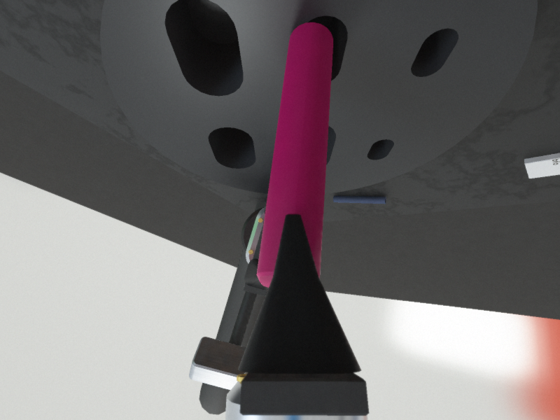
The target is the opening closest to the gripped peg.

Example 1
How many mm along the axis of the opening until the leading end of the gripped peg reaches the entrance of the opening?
1.3 mm
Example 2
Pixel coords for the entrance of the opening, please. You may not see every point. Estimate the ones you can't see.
[320, 55]
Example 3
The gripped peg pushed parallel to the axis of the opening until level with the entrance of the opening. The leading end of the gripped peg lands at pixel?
[309, 55]
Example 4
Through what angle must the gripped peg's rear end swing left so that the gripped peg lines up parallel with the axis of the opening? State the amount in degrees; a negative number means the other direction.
-6
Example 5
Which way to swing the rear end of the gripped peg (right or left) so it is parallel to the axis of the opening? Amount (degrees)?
6° right
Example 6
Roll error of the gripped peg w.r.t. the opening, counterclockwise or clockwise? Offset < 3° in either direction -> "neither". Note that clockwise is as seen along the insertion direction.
neither
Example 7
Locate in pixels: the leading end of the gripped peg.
[309, 57]
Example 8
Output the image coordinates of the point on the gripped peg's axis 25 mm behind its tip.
[306, 90]
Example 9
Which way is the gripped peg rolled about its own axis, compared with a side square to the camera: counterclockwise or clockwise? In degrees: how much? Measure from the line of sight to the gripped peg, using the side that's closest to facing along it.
0°
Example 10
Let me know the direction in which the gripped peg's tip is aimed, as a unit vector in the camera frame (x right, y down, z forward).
[0.11, -0.92, 0.38]
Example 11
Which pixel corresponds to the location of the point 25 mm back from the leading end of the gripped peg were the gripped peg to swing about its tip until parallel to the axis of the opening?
[311, 91]
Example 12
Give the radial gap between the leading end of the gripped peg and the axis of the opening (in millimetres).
6.2
